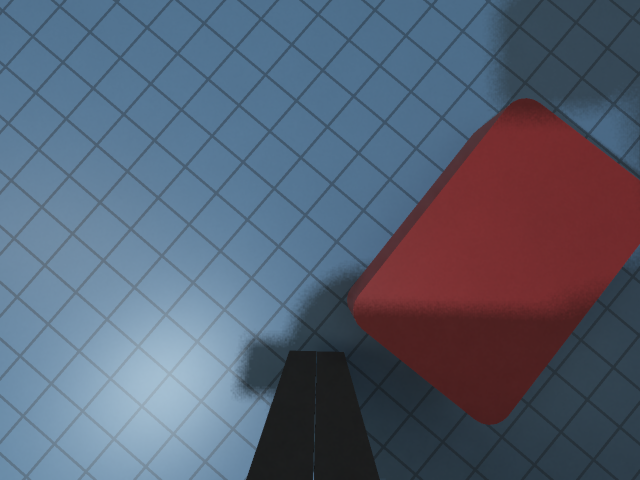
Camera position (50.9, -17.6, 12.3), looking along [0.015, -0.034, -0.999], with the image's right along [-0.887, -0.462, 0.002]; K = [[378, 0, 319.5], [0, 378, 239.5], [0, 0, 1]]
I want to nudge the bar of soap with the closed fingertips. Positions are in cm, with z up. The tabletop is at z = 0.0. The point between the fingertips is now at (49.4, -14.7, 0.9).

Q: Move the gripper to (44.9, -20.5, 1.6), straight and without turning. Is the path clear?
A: No
